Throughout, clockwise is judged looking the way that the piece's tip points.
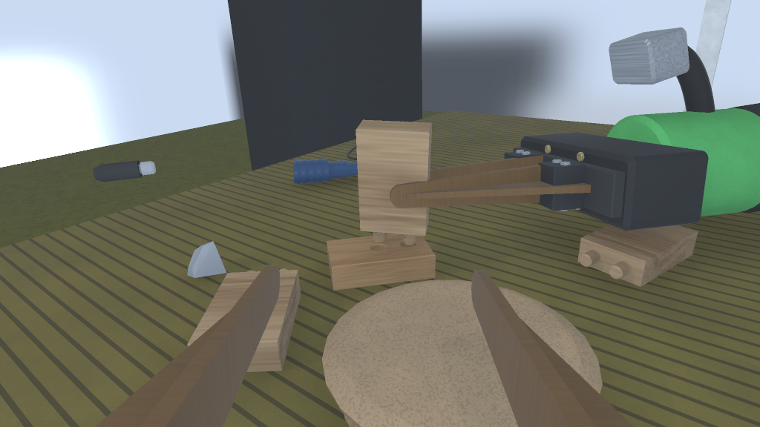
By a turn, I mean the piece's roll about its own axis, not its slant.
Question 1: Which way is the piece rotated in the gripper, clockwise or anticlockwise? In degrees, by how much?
Clockwise, 21°
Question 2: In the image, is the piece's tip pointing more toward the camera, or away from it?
Away
